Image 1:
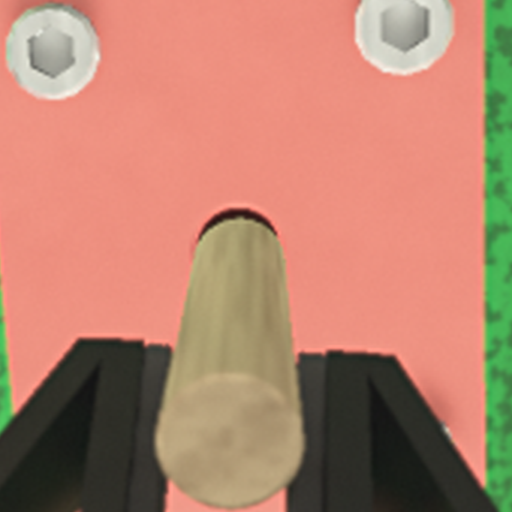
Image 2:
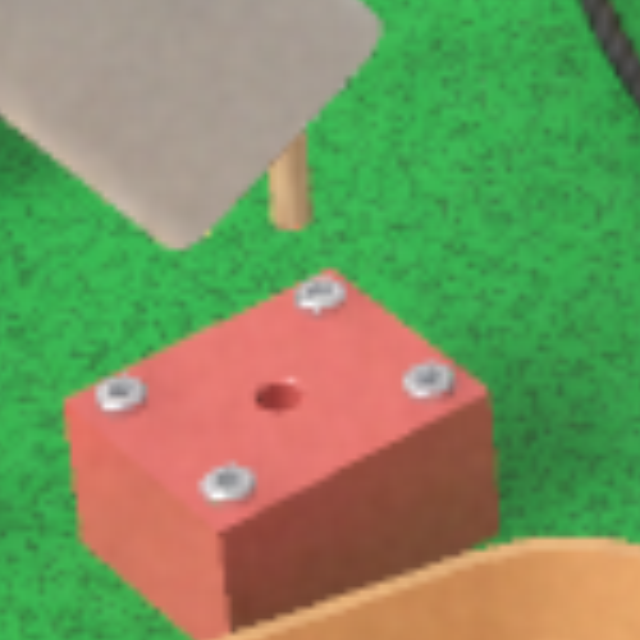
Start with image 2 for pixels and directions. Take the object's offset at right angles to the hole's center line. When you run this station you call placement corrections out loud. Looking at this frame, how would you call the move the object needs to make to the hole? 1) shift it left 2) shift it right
1
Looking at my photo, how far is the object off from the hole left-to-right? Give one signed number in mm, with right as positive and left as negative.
+3.9 mm
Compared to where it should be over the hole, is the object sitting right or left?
right
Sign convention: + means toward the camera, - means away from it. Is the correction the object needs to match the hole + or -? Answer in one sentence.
The correction is +.
